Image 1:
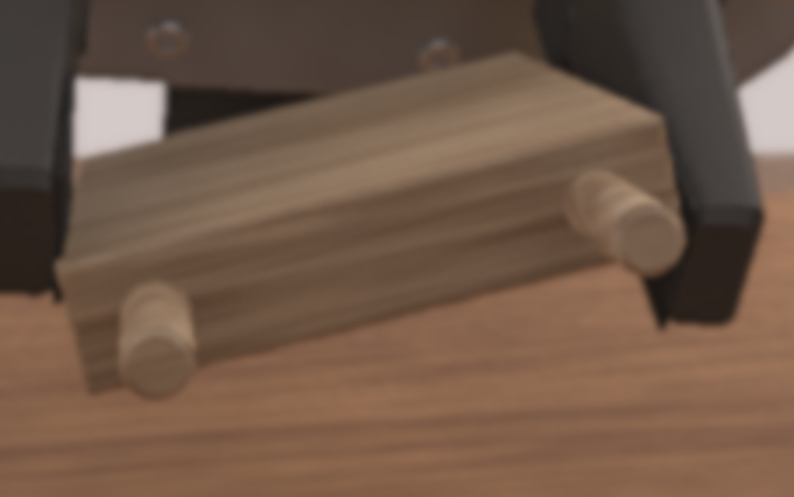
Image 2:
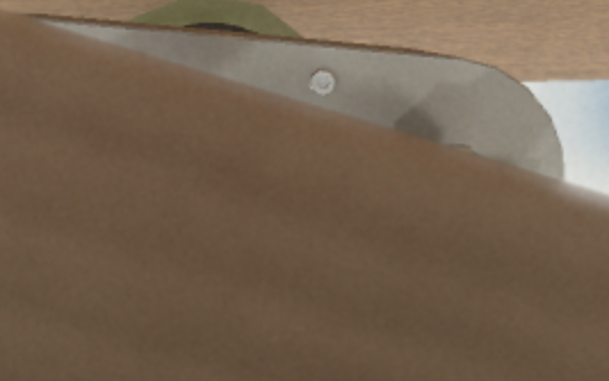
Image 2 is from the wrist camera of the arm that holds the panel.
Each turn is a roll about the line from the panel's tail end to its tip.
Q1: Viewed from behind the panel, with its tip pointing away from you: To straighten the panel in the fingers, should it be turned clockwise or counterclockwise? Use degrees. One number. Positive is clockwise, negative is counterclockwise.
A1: -17

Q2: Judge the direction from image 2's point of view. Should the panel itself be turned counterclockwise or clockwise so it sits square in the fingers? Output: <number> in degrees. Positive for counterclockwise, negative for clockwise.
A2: 17

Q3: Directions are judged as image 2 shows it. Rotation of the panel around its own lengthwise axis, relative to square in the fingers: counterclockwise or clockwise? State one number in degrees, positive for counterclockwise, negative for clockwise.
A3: -17
